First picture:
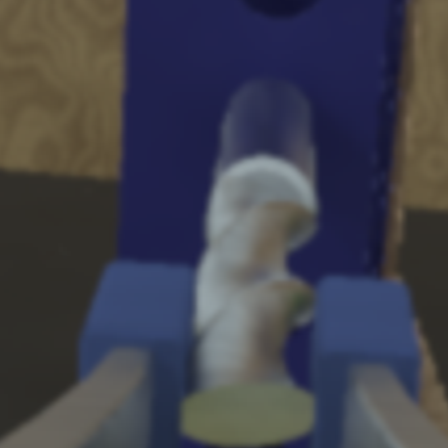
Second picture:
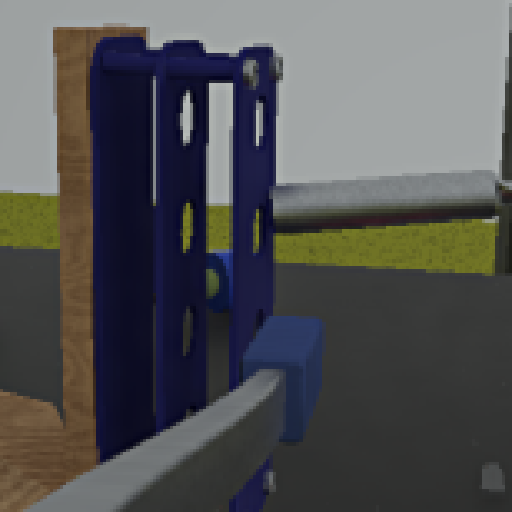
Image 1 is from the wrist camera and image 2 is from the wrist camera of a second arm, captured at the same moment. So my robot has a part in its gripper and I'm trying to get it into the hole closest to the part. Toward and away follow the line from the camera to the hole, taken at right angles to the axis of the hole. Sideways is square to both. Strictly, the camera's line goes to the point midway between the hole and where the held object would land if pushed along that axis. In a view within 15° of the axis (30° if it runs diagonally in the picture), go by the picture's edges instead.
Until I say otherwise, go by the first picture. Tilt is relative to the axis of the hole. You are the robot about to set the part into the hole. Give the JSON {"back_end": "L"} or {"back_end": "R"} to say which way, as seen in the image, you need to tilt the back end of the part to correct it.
{"back_end": "L"}
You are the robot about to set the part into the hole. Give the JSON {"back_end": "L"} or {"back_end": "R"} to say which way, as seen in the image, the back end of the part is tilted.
{"back_end": "R"}
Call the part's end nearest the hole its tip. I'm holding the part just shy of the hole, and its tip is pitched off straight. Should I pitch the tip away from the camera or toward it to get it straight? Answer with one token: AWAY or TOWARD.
TOWARD
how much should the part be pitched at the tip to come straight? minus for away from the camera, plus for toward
+10°
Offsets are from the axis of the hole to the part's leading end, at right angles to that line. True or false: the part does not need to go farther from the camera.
False
